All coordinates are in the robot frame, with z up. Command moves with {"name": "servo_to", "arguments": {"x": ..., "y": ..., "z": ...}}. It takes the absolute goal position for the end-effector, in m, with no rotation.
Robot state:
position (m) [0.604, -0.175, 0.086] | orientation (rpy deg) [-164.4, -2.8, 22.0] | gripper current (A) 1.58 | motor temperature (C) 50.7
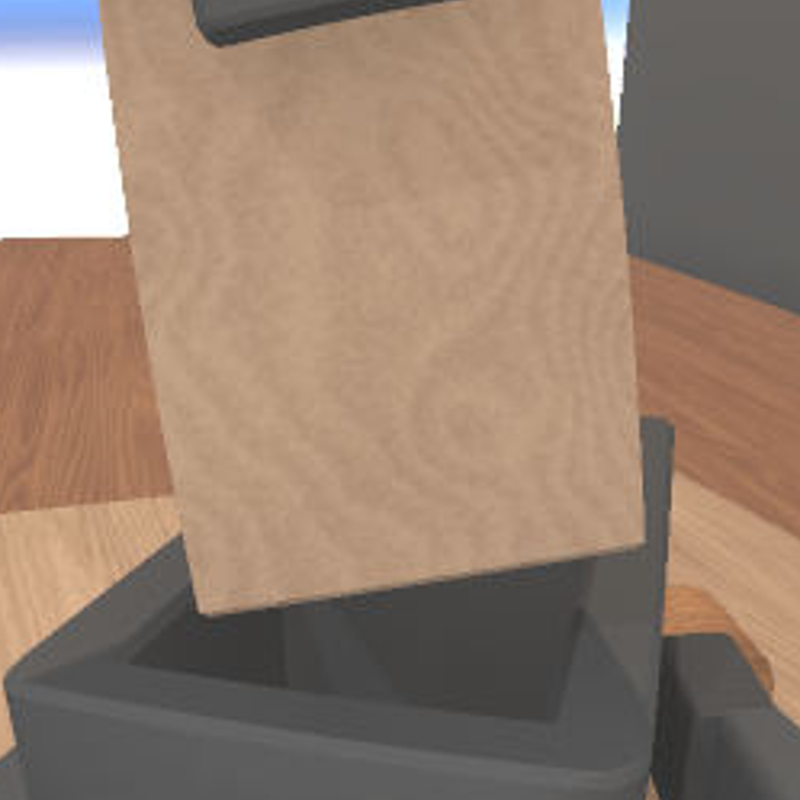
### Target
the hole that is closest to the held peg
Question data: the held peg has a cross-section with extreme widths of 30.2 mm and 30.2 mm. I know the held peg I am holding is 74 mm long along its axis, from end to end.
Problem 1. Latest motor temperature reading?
50.7 C

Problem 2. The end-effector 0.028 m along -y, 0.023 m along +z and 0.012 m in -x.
{"name": "servo_to", "arguments": {"x": 0.592, "y": -0.203, "z": 0.109}}
